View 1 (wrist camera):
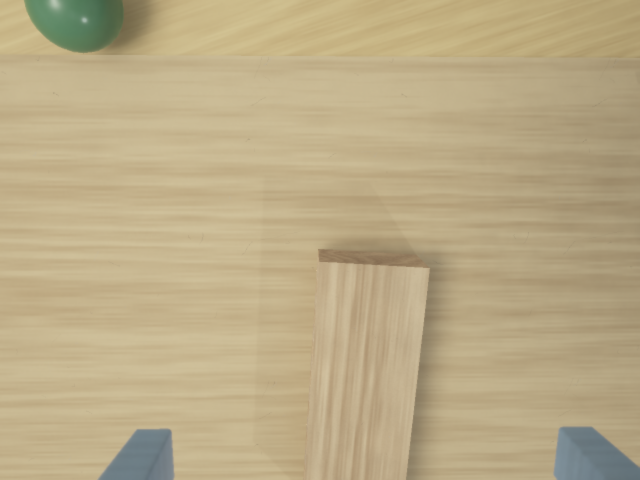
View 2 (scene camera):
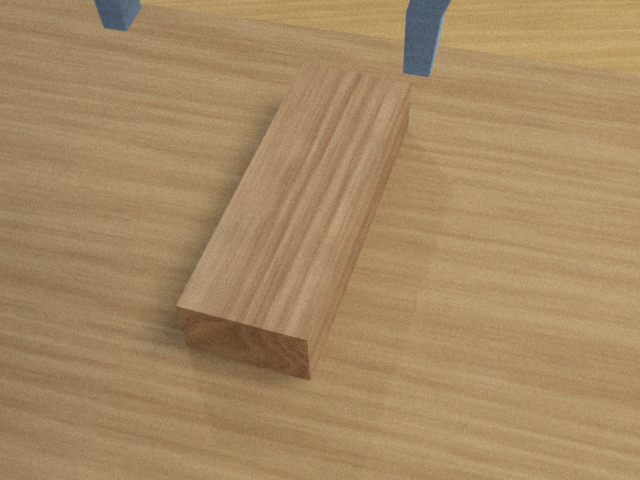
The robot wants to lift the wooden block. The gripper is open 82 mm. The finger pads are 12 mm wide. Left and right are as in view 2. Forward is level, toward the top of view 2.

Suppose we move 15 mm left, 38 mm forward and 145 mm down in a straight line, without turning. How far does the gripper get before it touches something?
All the way
